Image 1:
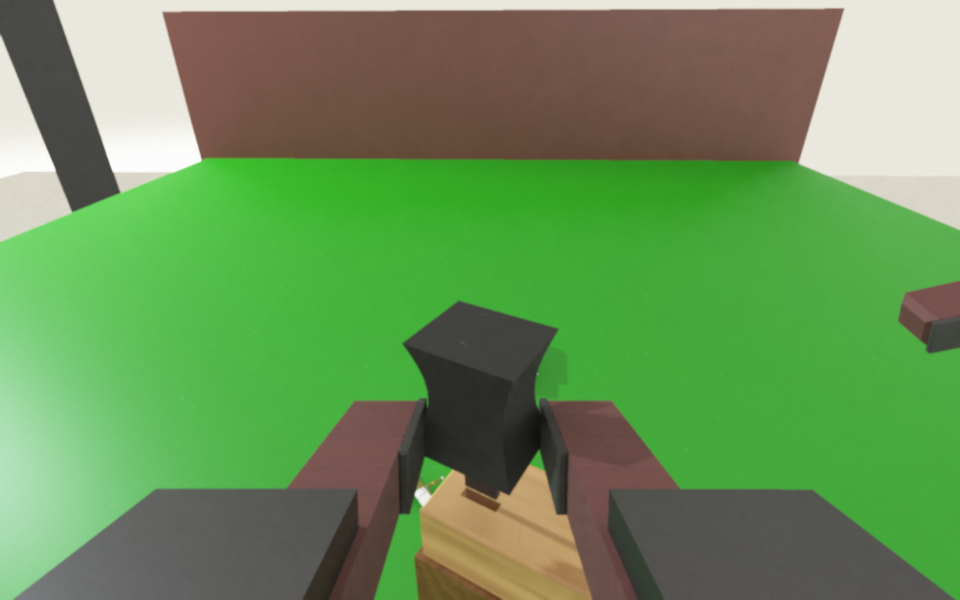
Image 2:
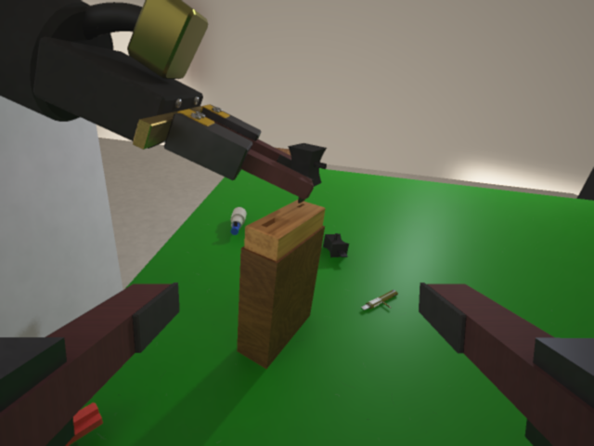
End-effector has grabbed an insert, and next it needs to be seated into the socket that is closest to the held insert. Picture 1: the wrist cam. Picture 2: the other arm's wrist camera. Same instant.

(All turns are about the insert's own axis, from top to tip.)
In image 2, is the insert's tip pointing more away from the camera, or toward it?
Away
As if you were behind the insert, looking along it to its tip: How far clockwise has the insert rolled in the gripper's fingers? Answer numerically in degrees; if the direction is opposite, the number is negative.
30
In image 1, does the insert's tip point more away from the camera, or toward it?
Away
